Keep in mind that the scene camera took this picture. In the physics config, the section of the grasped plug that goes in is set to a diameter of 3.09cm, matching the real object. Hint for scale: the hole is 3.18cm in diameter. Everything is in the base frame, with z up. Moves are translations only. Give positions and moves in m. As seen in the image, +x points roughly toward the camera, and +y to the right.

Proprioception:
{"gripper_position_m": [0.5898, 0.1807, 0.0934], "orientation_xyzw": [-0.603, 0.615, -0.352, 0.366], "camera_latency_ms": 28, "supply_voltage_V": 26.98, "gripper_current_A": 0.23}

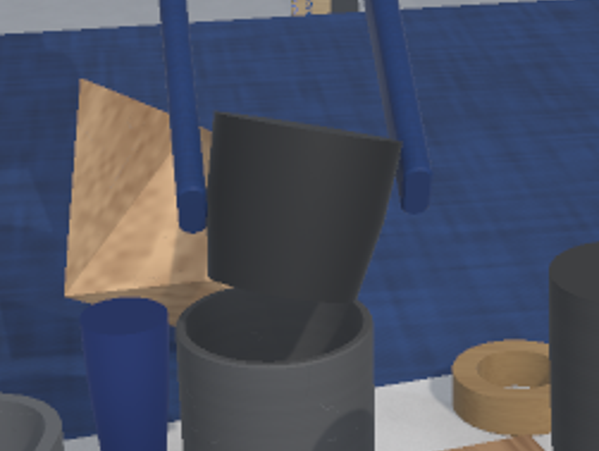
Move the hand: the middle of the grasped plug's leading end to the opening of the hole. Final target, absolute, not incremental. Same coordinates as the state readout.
[0.5844, 0.1795, 0.0844]
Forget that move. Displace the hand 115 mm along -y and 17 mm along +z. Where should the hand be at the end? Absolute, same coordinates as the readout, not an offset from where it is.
[0.5898, 0.0657, 0.1104]
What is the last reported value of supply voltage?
26.98 V
